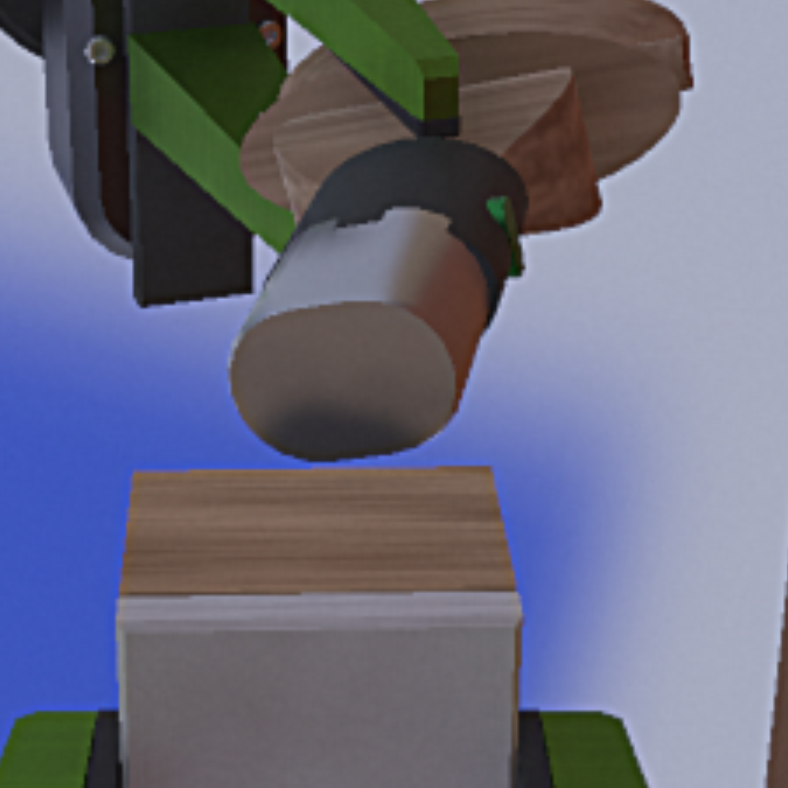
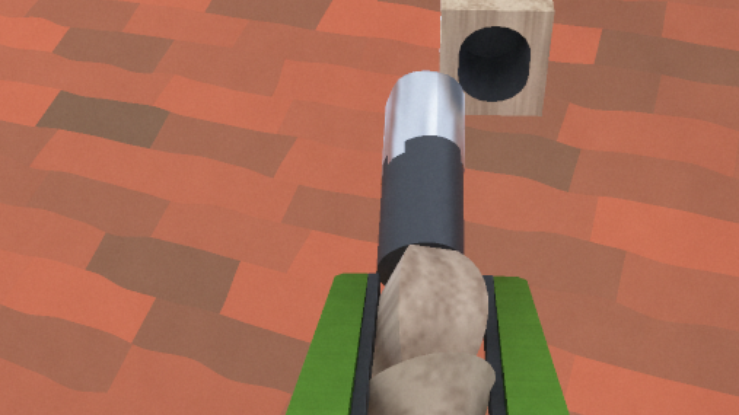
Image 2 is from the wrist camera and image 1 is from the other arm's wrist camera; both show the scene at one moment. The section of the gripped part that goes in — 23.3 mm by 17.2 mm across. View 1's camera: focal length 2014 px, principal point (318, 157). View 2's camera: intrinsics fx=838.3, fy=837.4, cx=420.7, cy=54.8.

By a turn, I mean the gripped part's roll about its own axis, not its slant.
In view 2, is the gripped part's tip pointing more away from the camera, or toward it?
away
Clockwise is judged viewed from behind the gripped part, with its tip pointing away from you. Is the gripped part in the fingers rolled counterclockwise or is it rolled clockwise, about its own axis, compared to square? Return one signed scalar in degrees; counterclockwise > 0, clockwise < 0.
-15
